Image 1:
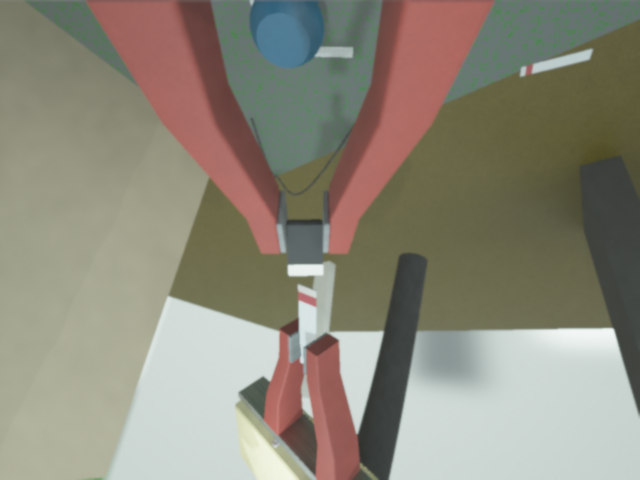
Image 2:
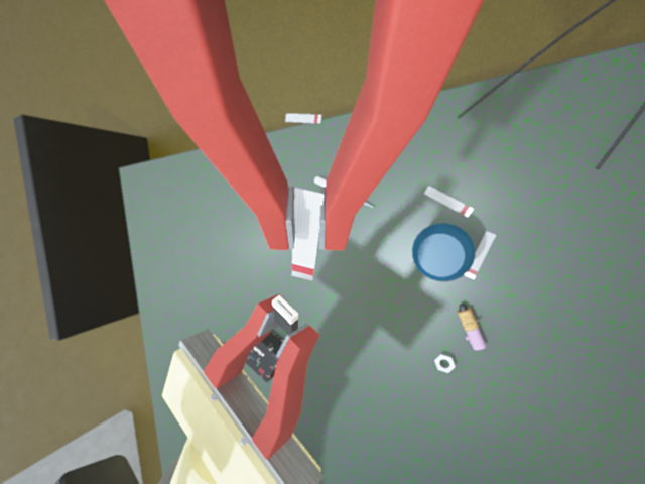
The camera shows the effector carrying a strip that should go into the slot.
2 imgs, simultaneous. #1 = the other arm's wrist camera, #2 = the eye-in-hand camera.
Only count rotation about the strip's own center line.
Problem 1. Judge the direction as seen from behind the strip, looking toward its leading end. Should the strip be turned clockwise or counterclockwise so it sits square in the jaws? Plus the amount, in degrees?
counterclockwise, 14 degrees

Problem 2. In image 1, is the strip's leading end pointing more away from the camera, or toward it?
toward

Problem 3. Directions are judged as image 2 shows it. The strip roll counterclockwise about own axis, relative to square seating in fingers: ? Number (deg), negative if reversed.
-14

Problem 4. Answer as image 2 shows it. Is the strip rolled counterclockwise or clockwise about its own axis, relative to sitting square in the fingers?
clockwise
